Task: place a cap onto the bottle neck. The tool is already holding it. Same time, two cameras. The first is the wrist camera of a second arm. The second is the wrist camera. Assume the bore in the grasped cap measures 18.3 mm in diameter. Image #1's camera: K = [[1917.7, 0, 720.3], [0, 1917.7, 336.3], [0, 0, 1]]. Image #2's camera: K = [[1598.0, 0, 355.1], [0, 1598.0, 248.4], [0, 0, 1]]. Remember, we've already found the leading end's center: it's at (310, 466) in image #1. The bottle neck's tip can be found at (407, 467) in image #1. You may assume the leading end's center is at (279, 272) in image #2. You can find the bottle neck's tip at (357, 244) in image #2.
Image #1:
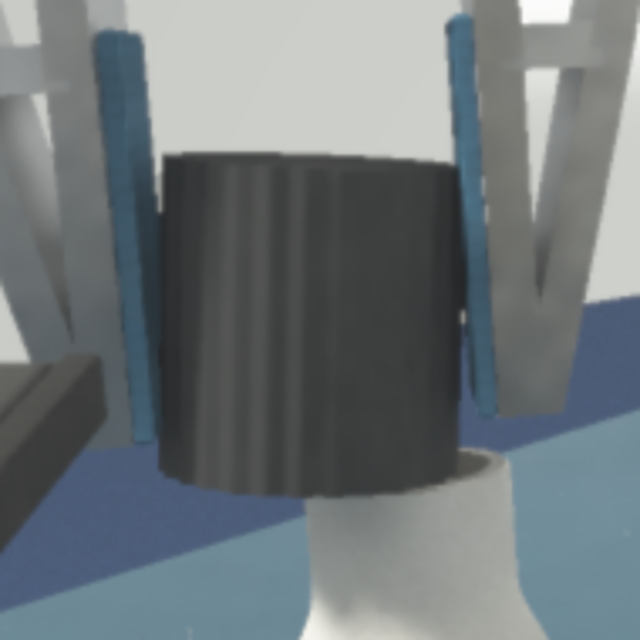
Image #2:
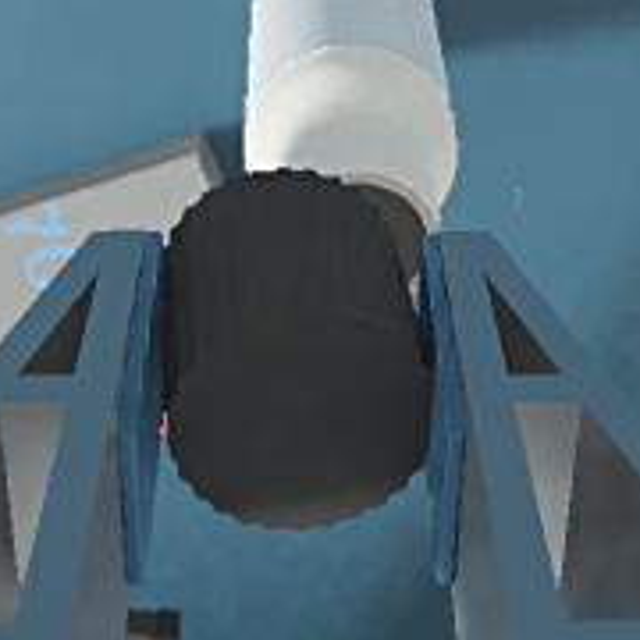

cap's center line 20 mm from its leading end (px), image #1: (315, 219)
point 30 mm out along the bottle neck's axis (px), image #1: (380, 104)
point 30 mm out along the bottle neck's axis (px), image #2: (369, 432)
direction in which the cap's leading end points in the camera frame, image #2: [-0.13, -0.52, 0.85]
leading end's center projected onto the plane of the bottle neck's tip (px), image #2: (279, 265)
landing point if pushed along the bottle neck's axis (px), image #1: (311, 481)
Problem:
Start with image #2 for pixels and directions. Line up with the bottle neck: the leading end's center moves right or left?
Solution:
right
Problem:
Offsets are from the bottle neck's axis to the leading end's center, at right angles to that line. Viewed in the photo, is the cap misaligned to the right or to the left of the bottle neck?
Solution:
Left
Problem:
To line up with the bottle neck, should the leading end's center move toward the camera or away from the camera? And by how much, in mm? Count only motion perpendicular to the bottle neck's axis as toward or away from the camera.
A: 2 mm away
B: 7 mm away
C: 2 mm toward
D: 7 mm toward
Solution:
C
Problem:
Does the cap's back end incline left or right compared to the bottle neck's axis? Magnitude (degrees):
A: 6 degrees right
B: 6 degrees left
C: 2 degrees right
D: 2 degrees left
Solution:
A
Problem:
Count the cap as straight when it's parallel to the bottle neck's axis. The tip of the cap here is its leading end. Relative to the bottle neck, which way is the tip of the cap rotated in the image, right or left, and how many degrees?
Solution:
Left, 6 degrees
